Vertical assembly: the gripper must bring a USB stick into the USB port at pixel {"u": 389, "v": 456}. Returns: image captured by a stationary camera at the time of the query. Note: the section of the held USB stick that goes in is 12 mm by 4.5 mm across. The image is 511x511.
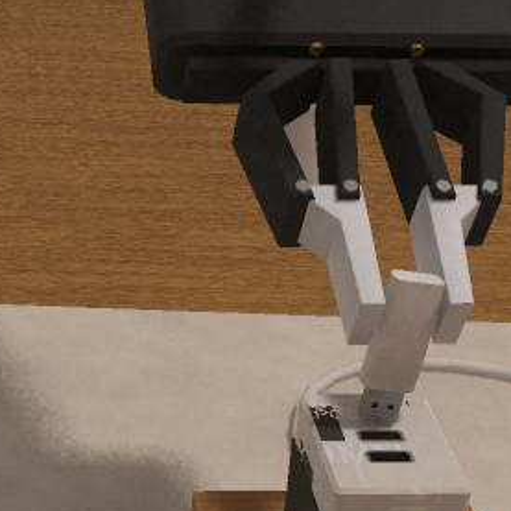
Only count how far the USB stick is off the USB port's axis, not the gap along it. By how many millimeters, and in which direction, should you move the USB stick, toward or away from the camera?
18.9 mm toward the camera

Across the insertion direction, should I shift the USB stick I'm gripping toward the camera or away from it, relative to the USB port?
I should shift it toward the camera.

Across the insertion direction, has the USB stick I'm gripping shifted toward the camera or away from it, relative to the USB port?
It has shifted away from the camera.

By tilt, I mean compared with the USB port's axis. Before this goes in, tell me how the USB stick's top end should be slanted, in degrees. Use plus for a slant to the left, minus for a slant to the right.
+8°

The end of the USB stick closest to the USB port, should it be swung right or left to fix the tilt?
It should be swung right.

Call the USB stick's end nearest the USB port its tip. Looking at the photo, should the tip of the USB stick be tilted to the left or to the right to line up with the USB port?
To the right.

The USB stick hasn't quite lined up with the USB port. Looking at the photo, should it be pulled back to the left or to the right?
It should be pulled back to the right.
